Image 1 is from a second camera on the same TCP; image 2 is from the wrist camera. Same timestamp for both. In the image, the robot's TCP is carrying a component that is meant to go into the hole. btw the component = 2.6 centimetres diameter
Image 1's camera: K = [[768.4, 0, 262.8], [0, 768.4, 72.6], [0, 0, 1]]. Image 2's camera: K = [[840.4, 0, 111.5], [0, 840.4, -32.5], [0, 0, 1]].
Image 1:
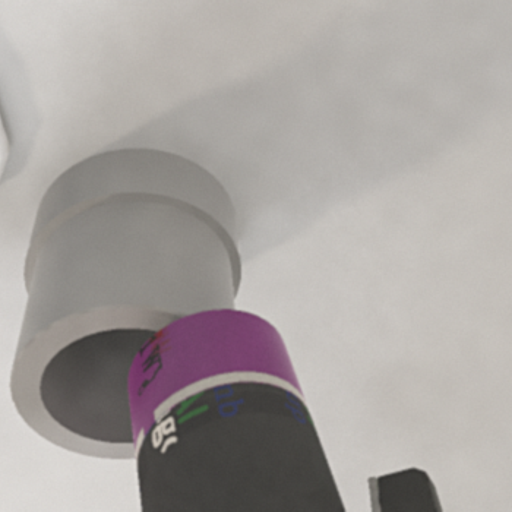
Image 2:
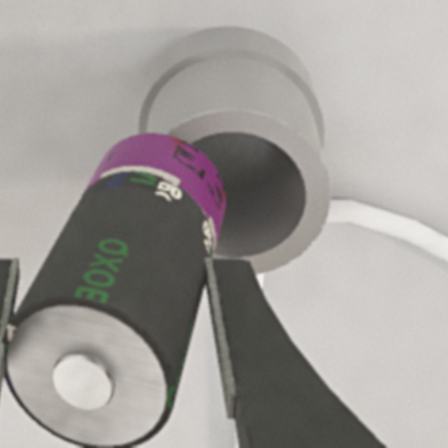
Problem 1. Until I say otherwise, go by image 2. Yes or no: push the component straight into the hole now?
No. Swing the component's tail end 9.1 deg right, pivoting on its tip. Move the component 14 mm right and 1 mm away from the camera. Then push it straight in.
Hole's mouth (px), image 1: (127, 388)
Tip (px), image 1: (208, 370)
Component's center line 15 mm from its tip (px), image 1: (227, 449)
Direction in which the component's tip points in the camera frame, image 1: [-0.24, -0.42, 0.88]
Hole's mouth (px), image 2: (233, 196)
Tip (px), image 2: (159, 192)
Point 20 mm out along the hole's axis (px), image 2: (236, 258)
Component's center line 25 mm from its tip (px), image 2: (128, 269)
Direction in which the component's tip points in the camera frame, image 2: [0.26, -0.28, 0.92]
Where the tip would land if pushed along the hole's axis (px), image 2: (160, 186)
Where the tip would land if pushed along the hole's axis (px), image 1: (208, 360)
